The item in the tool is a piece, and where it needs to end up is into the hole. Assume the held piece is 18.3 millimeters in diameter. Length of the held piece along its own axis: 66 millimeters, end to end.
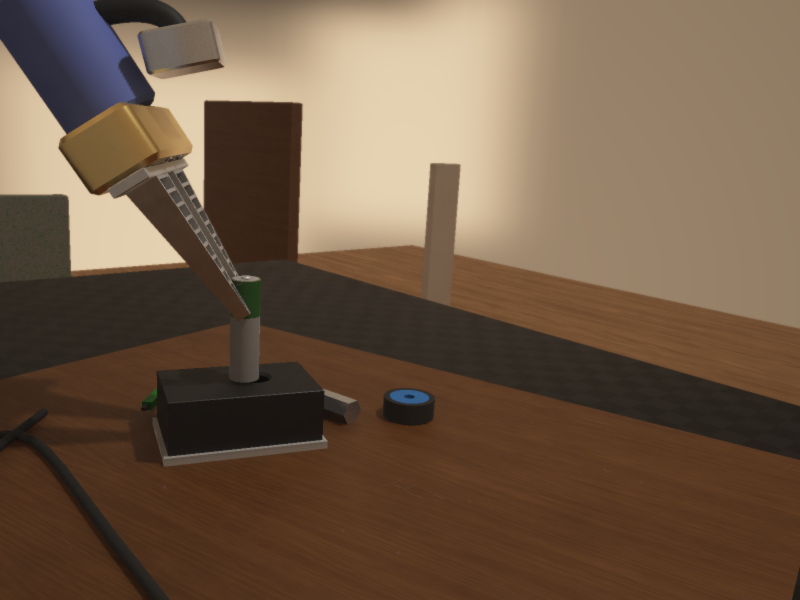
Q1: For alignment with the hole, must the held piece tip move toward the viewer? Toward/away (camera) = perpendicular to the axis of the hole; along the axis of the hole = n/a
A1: no
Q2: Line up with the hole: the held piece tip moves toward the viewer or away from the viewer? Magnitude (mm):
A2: 8 mm away
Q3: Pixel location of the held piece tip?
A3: (244, 378)
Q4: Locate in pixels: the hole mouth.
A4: (253, 377)
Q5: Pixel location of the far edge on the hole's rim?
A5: (253, 372)
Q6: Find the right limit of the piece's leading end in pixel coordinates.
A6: (258, 378)
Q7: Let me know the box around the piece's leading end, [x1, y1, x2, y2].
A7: [229, 373, 258, 383]
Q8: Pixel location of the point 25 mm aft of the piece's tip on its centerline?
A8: (244, 340)
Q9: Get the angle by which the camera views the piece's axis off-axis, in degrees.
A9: 71
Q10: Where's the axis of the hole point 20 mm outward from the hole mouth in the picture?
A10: (254, 347)
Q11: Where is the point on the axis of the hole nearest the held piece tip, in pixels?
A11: (253, 374)
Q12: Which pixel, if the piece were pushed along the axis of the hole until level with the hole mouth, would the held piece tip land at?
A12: (244, 380)
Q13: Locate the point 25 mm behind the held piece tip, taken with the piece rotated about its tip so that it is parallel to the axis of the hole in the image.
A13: (244, 340)
